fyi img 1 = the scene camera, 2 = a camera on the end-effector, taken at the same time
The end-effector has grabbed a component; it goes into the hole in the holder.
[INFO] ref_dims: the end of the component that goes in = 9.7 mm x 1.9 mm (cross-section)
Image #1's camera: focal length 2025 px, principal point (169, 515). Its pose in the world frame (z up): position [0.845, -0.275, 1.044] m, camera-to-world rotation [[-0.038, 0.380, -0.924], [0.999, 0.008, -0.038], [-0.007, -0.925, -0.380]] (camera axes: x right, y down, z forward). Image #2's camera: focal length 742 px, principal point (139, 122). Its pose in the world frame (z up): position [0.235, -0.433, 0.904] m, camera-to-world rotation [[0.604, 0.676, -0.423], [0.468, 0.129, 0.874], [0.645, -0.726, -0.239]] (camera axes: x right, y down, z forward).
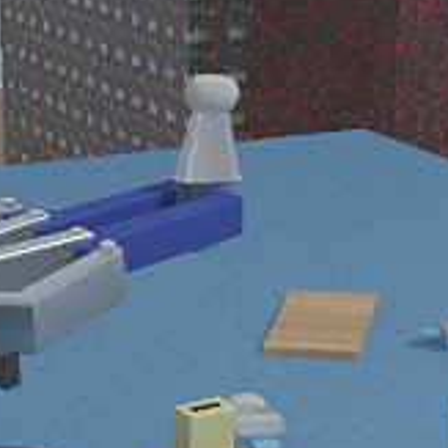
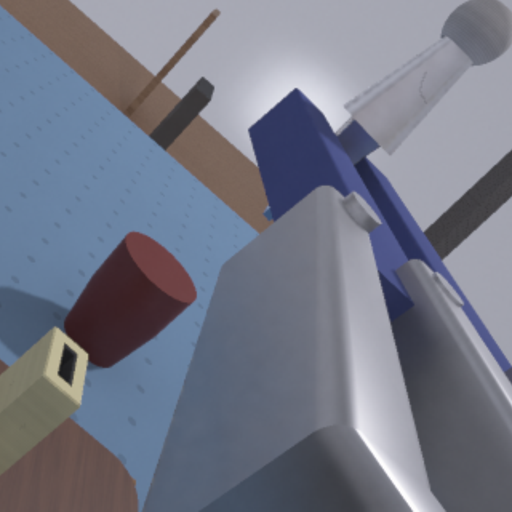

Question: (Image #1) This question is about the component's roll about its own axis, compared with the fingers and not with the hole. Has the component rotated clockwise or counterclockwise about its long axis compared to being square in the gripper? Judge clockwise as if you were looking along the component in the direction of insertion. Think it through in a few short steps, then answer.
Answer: Across its tip, its midline runs from (190, 251) to (217, 250)
Square in the fingers, that would run from (193, 253) to (214, 248)
So it's rolled about 25° clockwise
Answer: clockwise
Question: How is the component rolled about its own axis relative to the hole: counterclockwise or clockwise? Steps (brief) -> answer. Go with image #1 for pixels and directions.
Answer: Across its tip, its midline runs from (190, 251) to (217, 250)
Matched to the hole, that would run from (192, 253) to (215, 249)
So it's rolled about 19° clockwise
Answer: clockwise
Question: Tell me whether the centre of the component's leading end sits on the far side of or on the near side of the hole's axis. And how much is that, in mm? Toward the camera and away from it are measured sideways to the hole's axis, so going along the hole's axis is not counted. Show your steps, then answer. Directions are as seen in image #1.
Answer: Image #1: tip at (203, 251), hole at (205, 406)
Image #2: tip at (268, 213), hole at (67, 363)
Let g be the gap along the axis, d the offset away from image #1's camera, and s the offset to the right in image #1
s ≈ -3.0 mm
In image #1 it looks 50.8 mm out along the axis: 0.92 g + 0.39 d = 50.8
In image #2 it looks 3.7 mm across the axis (down is positive): -0.97 d + 0.24 s = 3.7
Solving: g = 57.1 mm, d = -4.6 mm
Answer: near side, 4.6 mm
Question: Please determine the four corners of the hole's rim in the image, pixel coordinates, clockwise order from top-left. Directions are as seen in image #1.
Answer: (189, 408), (215, 402), (221, 405), (194, 411)
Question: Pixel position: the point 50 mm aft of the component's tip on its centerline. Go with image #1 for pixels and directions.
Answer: (211, 100)
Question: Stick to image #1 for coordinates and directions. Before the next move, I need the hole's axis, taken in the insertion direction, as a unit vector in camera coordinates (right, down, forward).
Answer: [-0.04, 0.90, 0.44]
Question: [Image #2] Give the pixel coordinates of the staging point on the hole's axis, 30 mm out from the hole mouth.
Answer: (164, 279)
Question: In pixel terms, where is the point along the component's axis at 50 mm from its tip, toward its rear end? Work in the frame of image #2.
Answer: (470, 38)
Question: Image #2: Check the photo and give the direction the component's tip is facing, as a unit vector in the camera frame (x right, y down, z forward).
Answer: [-0.71, 0.67, 0.22]
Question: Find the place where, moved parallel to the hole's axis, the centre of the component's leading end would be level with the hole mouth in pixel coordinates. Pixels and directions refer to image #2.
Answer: (71, 383)
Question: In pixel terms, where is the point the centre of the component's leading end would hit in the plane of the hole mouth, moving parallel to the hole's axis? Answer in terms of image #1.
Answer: (196, 411)
